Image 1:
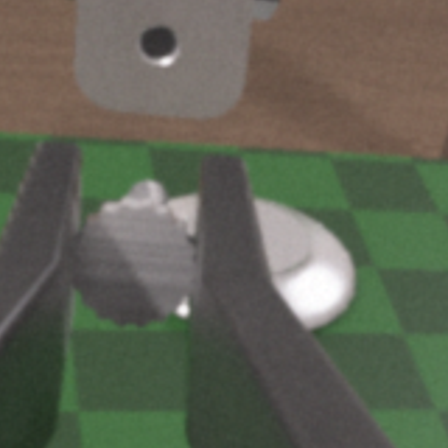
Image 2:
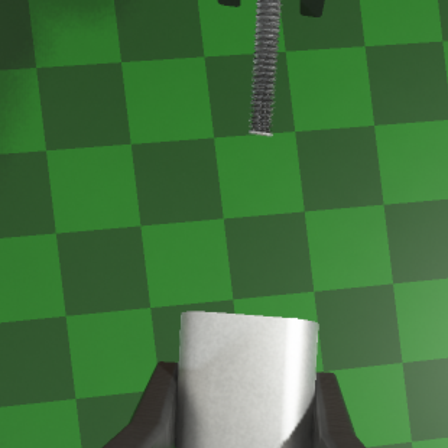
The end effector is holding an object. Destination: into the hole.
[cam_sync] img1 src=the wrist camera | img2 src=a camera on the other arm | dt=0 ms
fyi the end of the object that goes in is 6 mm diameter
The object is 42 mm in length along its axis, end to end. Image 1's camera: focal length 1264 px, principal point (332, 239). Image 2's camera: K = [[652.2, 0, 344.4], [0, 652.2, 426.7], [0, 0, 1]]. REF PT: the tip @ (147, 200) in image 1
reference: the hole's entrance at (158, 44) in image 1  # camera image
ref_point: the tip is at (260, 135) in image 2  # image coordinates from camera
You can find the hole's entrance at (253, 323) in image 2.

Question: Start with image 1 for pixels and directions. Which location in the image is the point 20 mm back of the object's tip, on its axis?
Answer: (141, 228)

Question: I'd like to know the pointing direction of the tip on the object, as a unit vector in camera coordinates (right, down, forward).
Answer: [-0.10, -0.21, 0.97]

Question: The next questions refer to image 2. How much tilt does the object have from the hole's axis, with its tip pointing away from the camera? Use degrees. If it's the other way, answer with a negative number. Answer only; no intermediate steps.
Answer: 18.9

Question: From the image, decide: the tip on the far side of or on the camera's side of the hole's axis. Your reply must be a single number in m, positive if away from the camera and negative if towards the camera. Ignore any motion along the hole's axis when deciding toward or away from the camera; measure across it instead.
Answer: 0.0056

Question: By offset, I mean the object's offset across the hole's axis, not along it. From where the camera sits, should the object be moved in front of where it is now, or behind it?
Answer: in front

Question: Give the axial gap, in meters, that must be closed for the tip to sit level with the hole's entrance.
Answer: 0.0451 m

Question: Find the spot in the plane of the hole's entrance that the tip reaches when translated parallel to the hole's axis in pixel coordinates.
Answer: (250, 325)

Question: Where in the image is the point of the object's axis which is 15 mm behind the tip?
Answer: (265, 63)

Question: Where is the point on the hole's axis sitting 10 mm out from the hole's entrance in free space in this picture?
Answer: (256, 280)

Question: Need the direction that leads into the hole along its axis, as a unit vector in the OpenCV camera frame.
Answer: [-0.06, 1.00, 0.05]

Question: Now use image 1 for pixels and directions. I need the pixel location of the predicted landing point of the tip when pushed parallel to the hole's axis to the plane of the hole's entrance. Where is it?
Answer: (160, 74)

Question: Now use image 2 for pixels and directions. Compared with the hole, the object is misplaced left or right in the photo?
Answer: Left

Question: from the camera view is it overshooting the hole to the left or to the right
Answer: to the left

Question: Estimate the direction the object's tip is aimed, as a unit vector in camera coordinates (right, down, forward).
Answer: [-0.12, 0.92, 0.37]

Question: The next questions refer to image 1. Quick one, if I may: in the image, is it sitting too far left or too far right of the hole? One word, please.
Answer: right

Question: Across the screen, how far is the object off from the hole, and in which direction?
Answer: 0.9 mm to the right
